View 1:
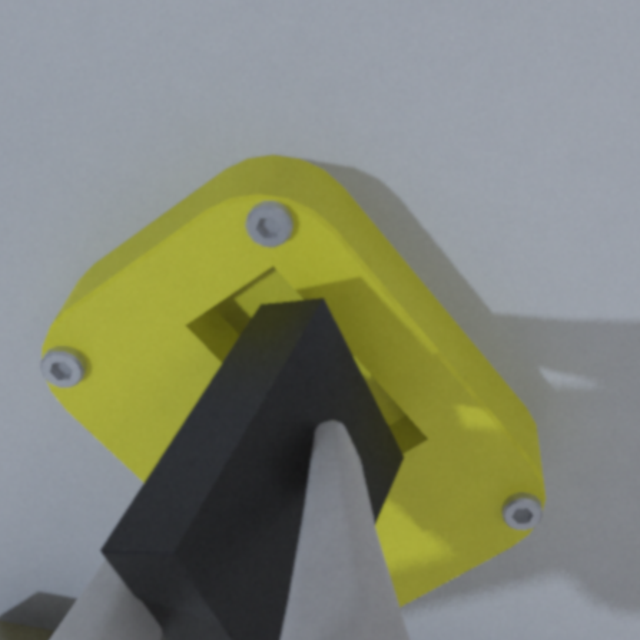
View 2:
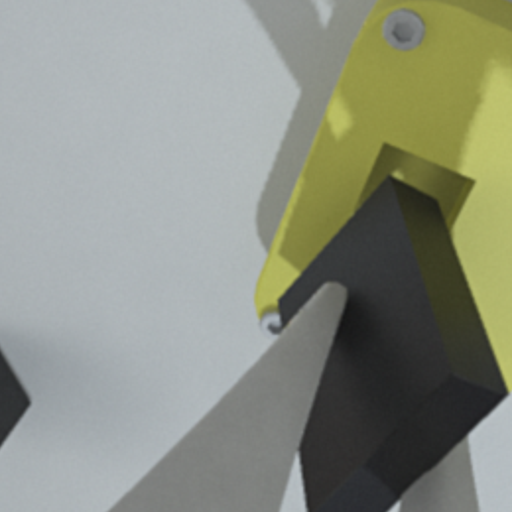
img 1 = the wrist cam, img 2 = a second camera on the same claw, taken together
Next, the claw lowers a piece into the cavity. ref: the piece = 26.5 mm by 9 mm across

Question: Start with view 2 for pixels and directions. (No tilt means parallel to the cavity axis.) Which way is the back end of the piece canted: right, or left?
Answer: It's canted right.
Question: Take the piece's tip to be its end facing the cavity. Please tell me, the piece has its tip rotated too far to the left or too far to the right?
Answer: Too far to the left.
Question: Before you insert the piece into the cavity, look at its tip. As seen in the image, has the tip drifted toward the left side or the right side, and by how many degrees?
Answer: The left side, 20 degrees
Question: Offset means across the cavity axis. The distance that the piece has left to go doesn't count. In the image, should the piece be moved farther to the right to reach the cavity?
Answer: Yes
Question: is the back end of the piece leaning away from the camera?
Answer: yes
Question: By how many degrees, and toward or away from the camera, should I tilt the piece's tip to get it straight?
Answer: 4 degrees, away from the camera.
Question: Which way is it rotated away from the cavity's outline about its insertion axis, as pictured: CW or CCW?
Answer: CW
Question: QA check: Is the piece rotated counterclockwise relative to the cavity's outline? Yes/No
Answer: No
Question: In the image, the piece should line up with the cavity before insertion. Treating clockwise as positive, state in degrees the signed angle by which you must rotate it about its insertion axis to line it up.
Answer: -17°
